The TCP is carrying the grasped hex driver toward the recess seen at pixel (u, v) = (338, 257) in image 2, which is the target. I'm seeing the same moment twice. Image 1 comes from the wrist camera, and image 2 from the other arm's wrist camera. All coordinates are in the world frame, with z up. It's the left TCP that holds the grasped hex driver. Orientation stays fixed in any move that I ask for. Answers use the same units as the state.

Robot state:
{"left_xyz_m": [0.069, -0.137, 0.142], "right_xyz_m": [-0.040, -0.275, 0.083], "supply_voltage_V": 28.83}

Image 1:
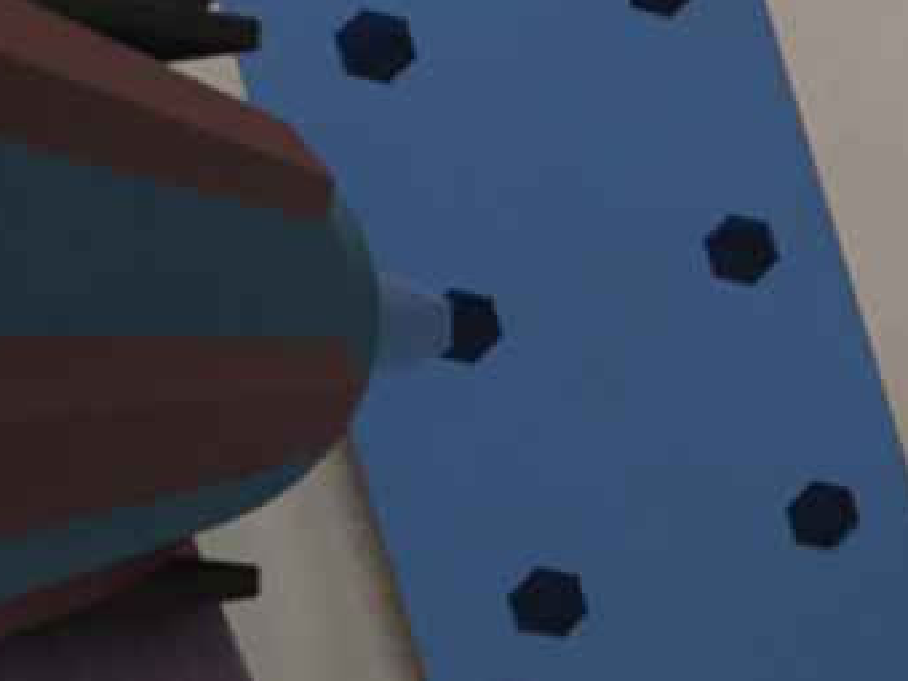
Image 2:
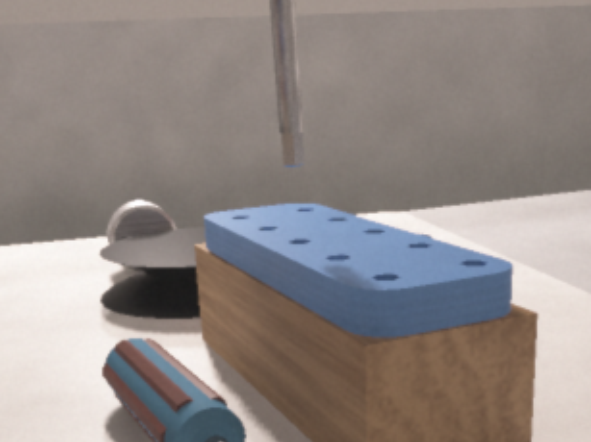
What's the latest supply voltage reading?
28.83 V
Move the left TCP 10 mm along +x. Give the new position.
[0.079, -0.137, 0.142]
